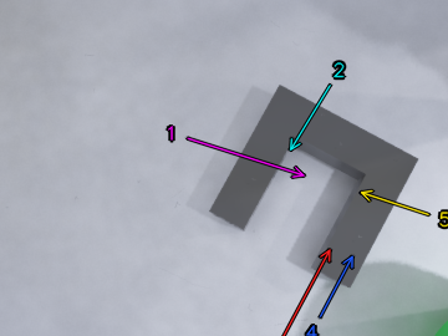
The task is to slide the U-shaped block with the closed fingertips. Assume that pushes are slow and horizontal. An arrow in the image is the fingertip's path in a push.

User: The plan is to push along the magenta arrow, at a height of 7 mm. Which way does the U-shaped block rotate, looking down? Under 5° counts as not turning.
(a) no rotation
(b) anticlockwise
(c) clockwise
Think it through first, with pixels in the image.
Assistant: The push goes from (187, 138) to (303, 175).
In the image, it goes mostly right.
The center of mass is at (317, 177).
The push's line passes through the center of mass.
Pushing right, through the center of mass, slides it with almost no turn.
Answer: a
